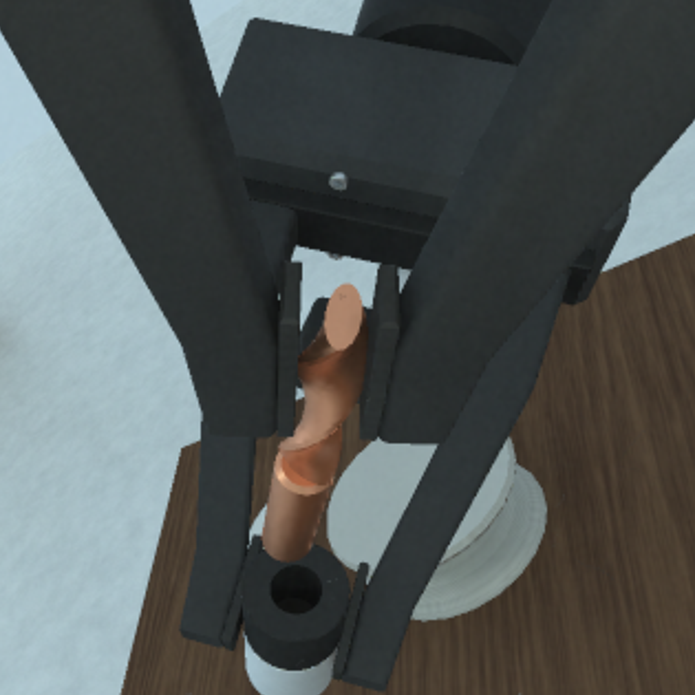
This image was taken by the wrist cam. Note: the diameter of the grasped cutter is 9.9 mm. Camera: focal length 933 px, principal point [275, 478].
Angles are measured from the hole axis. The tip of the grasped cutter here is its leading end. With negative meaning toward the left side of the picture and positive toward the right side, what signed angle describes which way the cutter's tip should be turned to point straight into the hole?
+4°
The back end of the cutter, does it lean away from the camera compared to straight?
No
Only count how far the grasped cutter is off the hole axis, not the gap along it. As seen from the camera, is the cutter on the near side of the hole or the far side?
far
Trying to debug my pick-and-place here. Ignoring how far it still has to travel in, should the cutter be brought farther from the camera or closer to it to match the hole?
Closer
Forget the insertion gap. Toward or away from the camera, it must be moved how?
Toward the camera
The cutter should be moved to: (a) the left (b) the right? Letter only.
b
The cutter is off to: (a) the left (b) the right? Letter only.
a
